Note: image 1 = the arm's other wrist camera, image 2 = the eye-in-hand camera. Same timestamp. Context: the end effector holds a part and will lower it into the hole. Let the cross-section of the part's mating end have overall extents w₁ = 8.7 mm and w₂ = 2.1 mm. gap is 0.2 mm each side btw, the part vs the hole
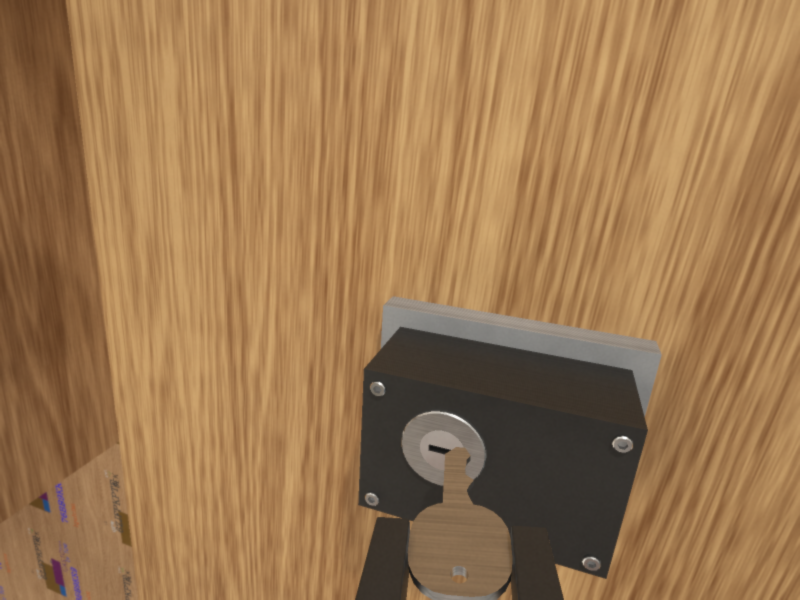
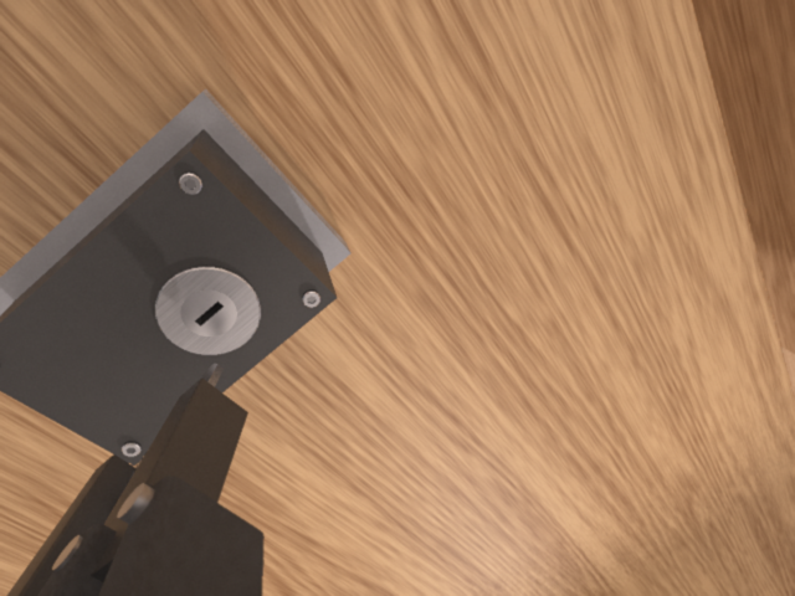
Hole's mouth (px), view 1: [442, 450]
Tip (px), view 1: [460, 449]
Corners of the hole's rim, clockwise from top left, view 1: [428, 444], [456, 451], [455, 457], [428, 450]
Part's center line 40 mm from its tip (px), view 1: [459, 583]
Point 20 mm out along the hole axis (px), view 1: [425, 492]
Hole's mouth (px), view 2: [209, 313]
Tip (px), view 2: [214, 368]
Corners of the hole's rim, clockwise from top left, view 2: [194, 321], [217, 300], [224, 306], [200, 326]
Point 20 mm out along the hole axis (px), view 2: [202, 352]
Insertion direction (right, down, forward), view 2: [-0.24, -0.44, 0.86]
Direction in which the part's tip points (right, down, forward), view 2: [0.00, -0.47, 0.88]
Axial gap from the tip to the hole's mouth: 10.0 mm
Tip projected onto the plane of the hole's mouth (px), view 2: [216, 349]
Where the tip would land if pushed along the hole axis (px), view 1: [466, 431]
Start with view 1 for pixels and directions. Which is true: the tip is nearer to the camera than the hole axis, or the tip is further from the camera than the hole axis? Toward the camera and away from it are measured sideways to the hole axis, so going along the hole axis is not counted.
Nearer
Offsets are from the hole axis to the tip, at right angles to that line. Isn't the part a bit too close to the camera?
Yes
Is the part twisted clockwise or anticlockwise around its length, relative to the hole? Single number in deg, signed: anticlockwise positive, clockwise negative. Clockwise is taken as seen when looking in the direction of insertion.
5
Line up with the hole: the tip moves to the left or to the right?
Left
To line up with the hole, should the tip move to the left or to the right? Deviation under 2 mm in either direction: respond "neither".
Left
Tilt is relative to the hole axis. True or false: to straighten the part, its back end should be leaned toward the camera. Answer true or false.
true
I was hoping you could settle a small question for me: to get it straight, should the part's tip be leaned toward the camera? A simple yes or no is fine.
No
